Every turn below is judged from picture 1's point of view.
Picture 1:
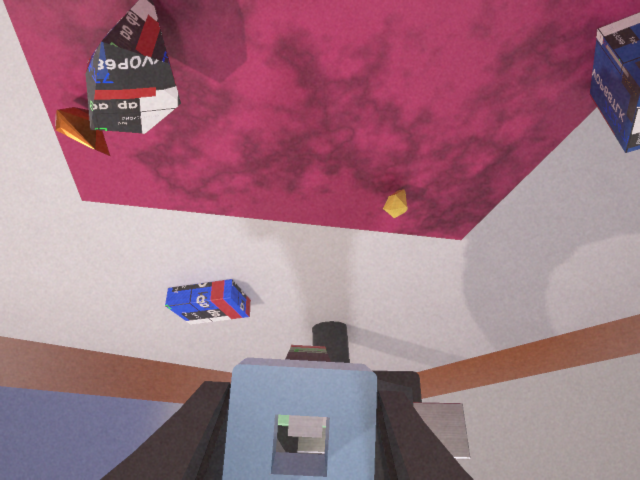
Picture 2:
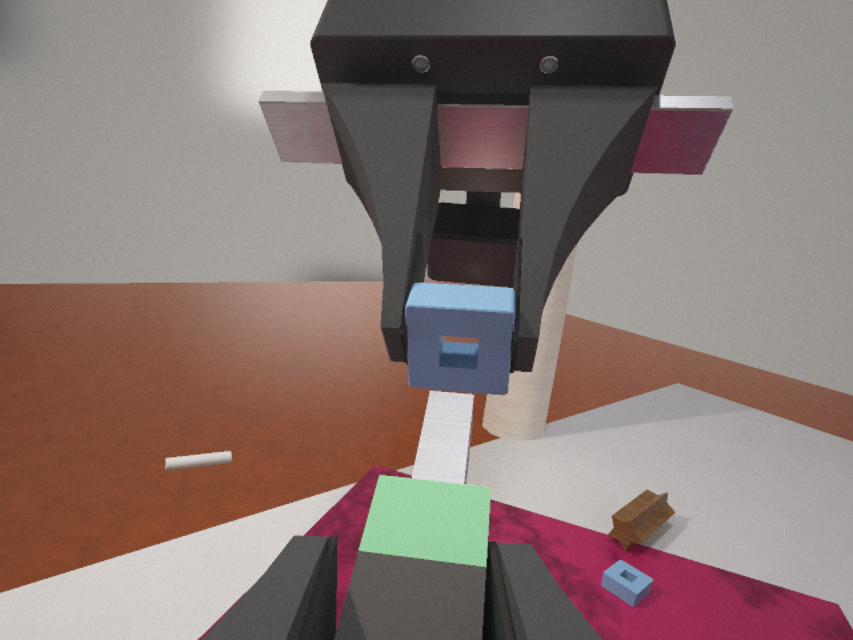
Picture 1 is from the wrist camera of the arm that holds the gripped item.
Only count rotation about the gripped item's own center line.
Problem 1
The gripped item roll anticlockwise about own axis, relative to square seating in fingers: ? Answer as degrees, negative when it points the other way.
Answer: 0
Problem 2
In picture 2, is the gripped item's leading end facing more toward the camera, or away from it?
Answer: toward
